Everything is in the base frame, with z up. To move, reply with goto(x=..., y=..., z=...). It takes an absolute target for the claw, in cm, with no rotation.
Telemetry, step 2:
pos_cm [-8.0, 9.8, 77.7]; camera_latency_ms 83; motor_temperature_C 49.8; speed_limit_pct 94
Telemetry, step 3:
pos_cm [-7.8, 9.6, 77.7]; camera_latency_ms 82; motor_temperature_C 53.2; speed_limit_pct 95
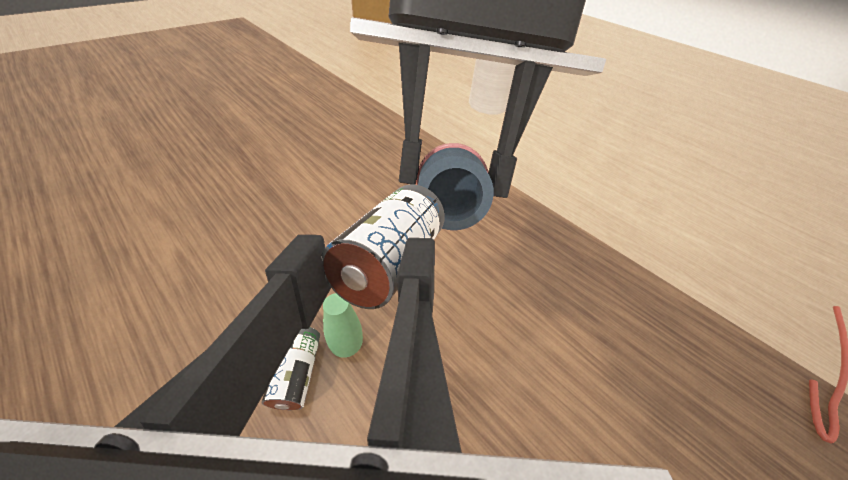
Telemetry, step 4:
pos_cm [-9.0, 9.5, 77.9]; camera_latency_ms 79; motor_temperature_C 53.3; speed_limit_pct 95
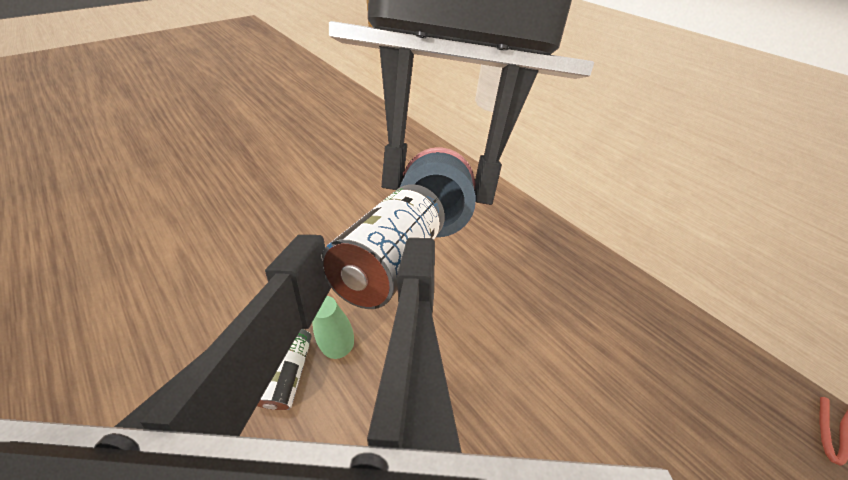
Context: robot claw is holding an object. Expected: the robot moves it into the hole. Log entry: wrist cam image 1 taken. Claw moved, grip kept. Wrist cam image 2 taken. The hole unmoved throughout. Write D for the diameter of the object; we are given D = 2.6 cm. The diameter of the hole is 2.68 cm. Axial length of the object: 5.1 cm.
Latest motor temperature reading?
53.3 C
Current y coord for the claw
9.5 cm
